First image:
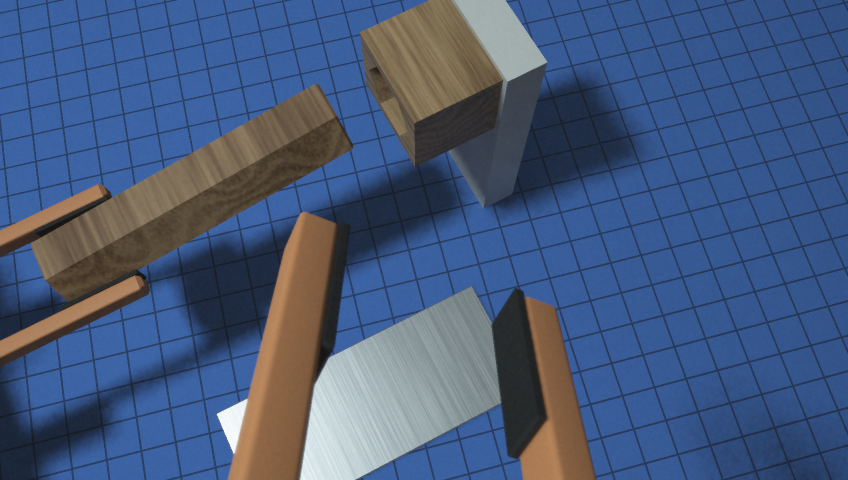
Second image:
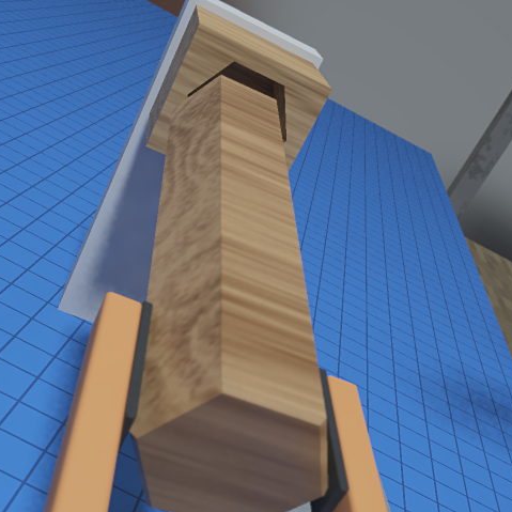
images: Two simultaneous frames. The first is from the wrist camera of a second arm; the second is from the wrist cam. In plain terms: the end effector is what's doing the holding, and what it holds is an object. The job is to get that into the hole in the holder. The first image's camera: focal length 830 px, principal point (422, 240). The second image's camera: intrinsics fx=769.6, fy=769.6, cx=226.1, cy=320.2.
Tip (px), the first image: (335, 115)
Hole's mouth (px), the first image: (388, 102)
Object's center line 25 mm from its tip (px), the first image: (281, 145)
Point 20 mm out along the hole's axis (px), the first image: (343, 123)
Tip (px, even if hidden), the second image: (226, 131)
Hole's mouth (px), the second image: (238, 118)
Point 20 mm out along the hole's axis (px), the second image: (243, 137)
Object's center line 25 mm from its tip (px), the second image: (227, 171)
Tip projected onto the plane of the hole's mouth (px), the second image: (222, 111)
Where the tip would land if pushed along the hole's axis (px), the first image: (382, 92)

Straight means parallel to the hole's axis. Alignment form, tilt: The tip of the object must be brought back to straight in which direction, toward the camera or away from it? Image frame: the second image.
The tip must be brought back 6° away from the camera.

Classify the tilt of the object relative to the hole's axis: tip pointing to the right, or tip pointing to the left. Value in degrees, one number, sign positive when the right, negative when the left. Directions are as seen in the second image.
4

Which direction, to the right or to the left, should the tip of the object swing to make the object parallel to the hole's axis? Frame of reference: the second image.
Left

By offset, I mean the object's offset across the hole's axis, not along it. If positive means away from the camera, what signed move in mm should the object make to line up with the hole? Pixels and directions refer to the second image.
+3 mm

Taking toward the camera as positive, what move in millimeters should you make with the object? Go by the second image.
-3 mm

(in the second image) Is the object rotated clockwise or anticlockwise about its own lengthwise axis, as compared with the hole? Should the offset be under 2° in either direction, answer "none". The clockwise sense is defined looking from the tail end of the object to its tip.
none

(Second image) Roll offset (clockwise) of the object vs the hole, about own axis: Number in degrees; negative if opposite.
-1

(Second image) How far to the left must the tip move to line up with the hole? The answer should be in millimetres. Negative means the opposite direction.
-4

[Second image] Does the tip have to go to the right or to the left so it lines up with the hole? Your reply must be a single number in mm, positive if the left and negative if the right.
-4
